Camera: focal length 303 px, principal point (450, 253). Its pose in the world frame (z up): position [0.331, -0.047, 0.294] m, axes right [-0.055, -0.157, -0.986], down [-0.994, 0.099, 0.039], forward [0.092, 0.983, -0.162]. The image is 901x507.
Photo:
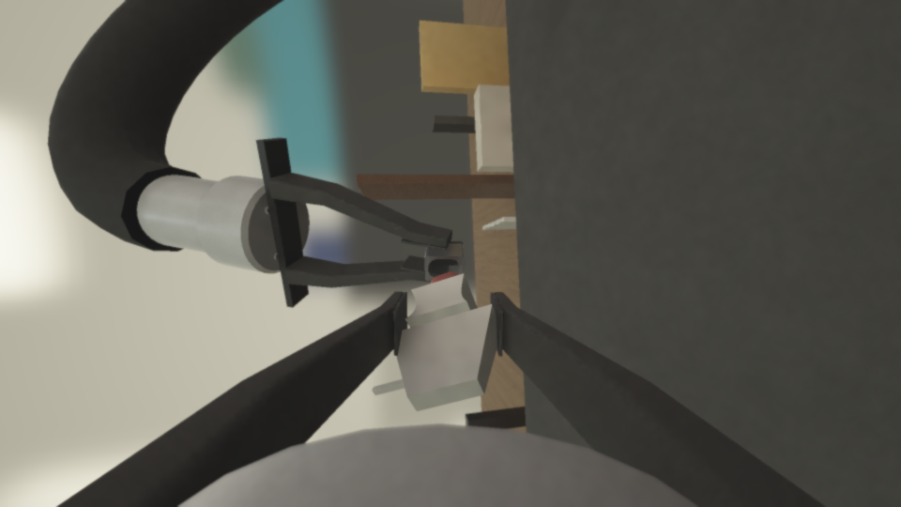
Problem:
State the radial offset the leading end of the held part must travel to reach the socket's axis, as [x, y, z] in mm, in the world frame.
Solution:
[1.1, -0.4, 1.4]
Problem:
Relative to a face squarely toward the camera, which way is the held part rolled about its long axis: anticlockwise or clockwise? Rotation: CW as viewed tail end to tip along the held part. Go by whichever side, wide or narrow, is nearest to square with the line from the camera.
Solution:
anticlockwise
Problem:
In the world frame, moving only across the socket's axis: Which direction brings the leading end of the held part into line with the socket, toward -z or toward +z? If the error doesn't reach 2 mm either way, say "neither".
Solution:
neither
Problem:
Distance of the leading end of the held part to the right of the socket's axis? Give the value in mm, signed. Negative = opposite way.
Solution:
1.5
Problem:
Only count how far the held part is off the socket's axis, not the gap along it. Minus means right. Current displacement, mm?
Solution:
-1.5 mm
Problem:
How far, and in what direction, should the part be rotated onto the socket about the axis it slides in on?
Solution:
20 degrees clockwise
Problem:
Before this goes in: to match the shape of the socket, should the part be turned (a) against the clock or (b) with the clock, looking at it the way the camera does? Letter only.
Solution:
b
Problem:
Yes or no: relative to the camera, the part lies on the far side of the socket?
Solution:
Yes
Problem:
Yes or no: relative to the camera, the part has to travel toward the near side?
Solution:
Yes
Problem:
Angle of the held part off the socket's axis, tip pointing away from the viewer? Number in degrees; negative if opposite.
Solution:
-2
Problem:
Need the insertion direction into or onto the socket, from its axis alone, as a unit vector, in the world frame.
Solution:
[0.50, 0.85, -0.17]
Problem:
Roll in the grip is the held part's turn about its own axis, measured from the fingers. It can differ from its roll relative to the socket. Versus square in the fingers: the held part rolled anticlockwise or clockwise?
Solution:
anticlockwise
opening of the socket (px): (444, 268)
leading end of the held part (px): (446, 282)
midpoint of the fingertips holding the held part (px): (448, 310)
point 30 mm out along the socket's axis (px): (443, 296)
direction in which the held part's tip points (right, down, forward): [-0.01, -0.46, 0.89]
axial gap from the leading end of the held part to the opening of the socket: 13.4 mm
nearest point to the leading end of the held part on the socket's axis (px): (443, 280)
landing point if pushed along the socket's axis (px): (446, 270)
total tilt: 2°
